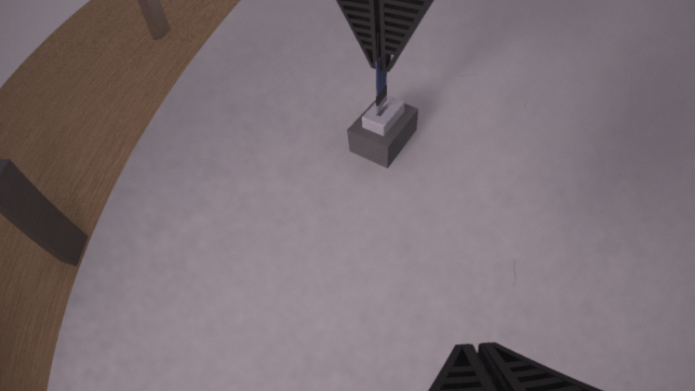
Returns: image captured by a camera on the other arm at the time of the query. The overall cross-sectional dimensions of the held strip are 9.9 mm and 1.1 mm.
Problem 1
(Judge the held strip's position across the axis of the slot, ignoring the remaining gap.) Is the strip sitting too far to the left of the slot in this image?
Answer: Yes
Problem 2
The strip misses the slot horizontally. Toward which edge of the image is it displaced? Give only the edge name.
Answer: left
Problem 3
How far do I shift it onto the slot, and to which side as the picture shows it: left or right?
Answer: 1.0 mm to the right
